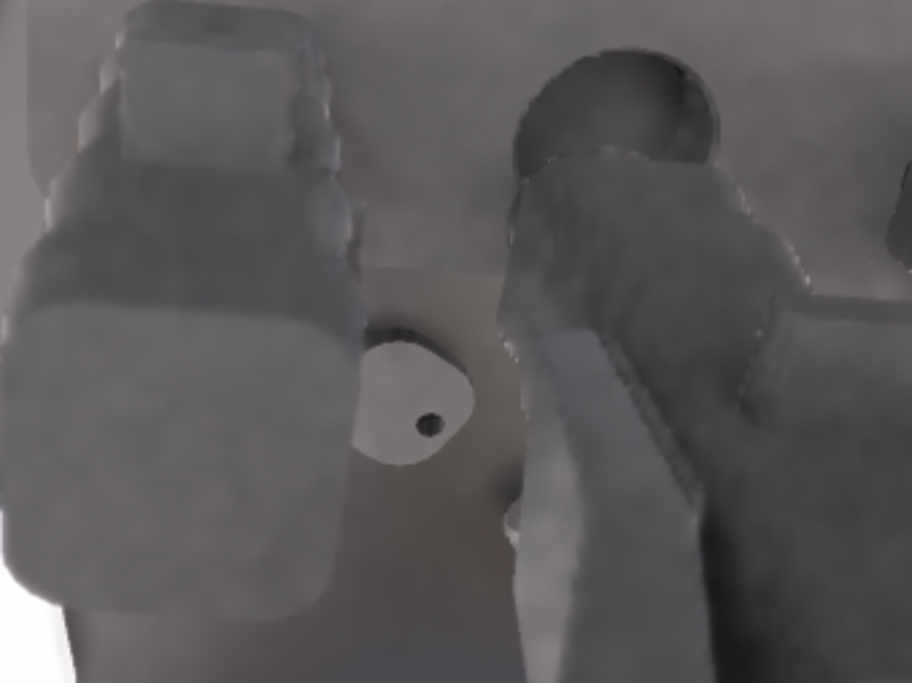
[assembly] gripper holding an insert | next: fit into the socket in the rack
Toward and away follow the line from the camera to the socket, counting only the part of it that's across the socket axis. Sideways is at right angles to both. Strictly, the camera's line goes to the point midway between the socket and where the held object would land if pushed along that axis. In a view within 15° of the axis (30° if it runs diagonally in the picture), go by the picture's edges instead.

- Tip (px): (590, 218)
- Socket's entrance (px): (616, 146)
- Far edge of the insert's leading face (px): (628, 273)
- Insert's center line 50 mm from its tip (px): (779, 563)
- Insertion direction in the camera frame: [0.00, -0.39, 0.92]
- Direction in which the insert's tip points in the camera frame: [0.00, -0.42, 0.91]
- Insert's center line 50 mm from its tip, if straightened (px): (785, 544)
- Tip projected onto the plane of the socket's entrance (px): (585, 211)
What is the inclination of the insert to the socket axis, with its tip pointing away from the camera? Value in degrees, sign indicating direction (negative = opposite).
-1.7
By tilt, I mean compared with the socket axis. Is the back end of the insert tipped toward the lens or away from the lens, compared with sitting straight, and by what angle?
Away from the lens, 1.7°
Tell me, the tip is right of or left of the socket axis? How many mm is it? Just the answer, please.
Left, 6.8 mm
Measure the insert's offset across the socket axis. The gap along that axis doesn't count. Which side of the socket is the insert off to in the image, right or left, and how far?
Left, 6.8 mm
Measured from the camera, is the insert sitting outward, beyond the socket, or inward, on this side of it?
Outward
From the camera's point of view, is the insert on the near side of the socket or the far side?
The far side.
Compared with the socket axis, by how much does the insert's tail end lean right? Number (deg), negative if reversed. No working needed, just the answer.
-1.3
